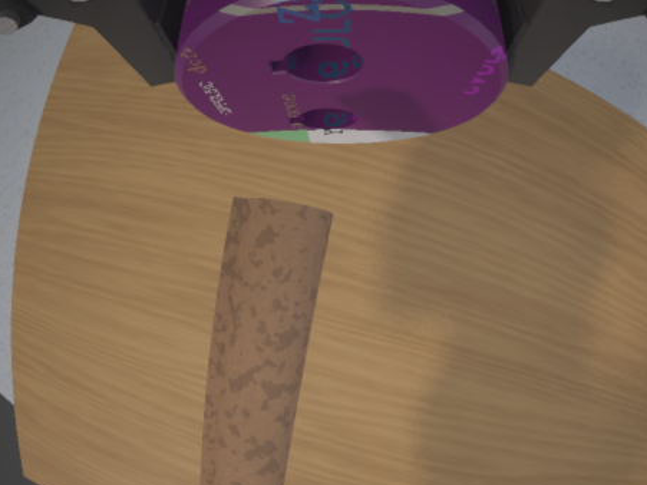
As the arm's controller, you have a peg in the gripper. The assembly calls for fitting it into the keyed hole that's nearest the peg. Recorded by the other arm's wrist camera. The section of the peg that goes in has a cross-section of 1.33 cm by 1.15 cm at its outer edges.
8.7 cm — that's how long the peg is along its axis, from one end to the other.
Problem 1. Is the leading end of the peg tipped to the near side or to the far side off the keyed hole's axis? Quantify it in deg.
5° to the near side
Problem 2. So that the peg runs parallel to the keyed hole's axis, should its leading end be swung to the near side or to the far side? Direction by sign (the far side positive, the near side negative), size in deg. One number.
+5
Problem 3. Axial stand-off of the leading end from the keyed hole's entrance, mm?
23.4 mm
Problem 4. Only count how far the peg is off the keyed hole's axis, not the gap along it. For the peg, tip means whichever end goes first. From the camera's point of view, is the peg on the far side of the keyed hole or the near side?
The near side
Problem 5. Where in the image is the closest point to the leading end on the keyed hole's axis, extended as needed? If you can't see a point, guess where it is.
x=321, y=209
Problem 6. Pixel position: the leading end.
x=290, y=206
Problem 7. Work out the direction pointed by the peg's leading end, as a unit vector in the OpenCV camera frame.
[0.19, -0.96, -0.20]
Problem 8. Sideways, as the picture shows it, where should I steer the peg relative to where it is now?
Further right
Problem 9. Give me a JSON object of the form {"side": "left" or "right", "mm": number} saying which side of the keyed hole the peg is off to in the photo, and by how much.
{"side": "left", "mm": 4.2}
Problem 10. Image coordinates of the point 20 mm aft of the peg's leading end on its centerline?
x=265, y=350
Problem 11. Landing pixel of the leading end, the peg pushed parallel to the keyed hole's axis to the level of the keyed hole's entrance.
x=294, y=56
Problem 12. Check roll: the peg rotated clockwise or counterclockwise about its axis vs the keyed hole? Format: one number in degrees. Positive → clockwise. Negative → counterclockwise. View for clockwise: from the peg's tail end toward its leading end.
+3
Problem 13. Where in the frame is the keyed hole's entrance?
x=323, y=65
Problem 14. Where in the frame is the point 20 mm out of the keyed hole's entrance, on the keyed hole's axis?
x=321, y=186
